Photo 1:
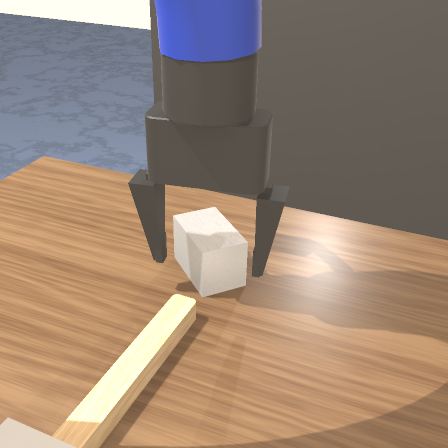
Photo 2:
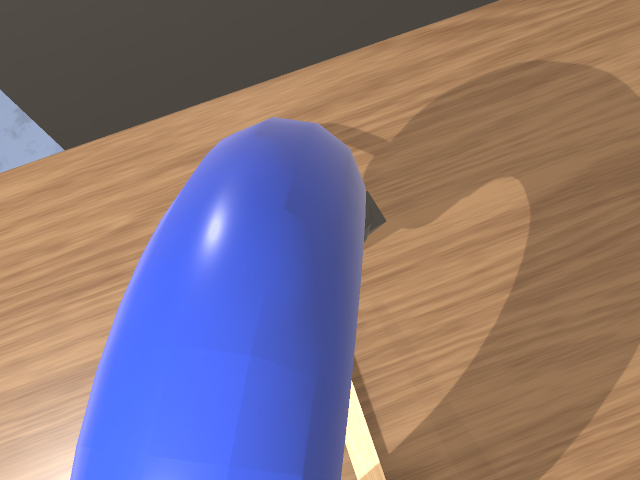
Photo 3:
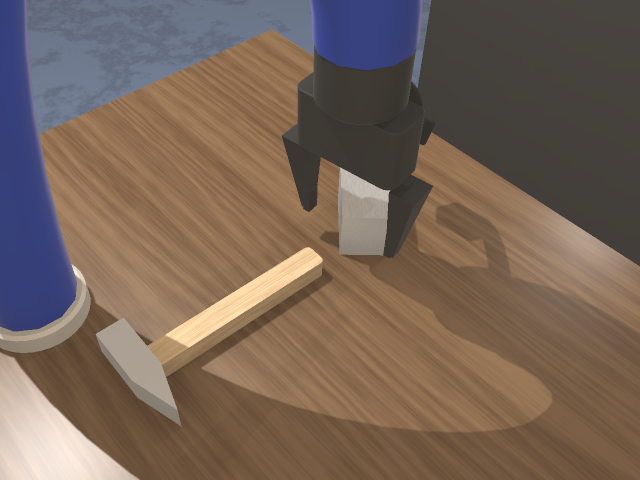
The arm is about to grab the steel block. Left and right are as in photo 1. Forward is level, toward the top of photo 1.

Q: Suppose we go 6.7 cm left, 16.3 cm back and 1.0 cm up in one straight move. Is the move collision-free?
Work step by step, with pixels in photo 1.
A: Path of the gripper's tip: (208, 266) to (100, 395)
Height above the table: 3.2 cm to 4.2 cm
Nothing is in the way.
Answer: Yes.
